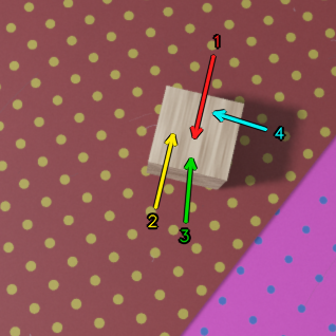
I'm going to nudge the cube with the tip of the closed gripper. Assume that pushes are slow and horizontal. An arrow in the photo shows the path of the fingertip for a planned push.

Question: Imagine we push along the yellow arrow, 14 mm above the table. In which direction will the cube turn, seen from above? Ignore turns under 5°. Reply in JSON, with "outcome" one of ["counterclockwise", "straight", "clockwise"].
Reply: {"outcome": "clockwise"}

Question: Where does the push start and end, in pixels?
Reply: From [155, 207] to [172, 135]
